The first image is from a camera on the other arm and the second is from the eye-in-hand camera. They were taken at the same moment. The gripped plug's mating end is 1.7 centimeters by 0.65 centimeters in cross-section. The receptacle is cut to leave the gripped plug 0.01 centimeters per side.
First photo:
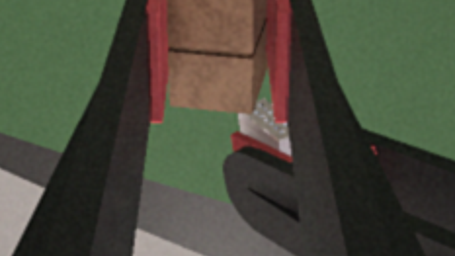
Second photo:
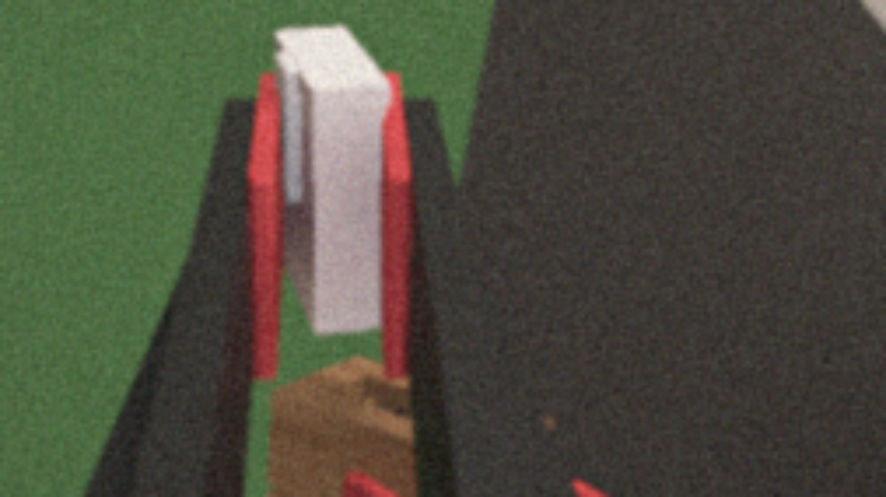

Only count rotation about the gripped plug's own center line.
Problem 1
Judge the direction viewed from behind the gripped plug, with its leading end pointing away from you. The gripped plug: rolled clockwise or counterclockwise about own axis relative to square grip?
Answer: Counterclockwise
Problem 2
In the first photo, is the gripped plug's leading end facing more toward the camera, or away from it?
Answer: Toward
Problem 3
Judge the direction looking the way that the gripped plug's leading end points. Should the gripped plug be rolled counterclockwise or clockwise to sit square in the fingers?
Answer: Clockwise
